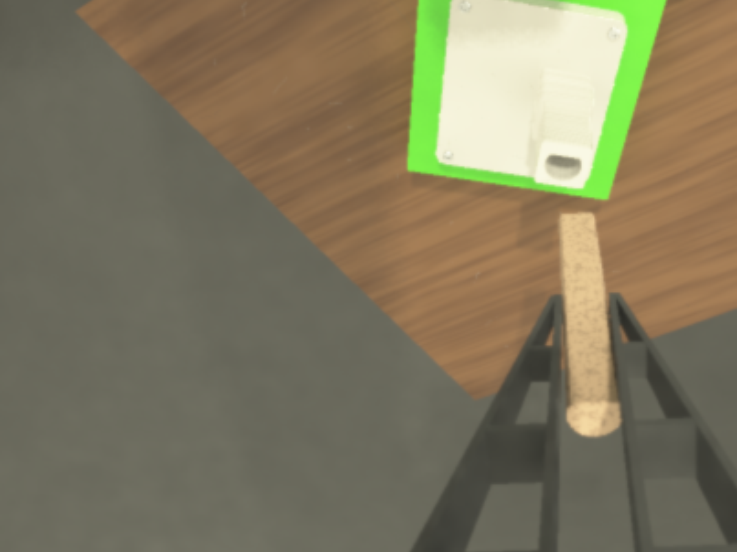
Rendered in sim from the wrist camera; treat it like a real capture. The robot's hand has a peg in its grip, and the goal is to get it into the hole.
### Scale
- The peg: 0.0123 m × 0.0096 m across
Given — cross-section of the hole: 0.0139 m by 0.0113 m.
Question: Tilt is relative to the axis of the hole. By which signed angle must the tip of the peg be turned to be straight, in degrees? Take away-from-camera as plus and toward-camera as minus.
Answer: -13°

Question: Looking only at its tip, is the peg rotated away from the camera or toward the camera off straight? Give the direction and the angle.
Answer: Away from the camera, 13°

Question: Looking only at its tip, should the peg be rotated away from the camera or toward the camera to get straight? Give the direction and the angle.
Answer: Toward the camera, 13°

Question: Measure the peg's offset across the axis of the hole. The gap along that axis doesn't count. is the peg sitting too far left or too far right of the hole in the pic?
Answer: too far right

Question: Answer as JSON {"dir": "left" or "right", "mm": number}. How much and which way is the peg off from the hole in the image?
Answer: {"dir": "right", "mm": 4}

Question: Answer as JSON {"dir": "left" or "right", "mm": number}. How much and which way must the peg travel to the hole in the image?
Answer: {"dir": "left", "mm": 4}

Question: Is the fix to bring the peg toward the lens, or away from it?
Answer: Toward the lens, 3 mm.

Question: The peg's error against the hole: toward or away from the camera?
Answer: Away

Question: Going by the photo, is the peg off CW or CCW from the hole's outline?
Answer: It's off 14° CCW.
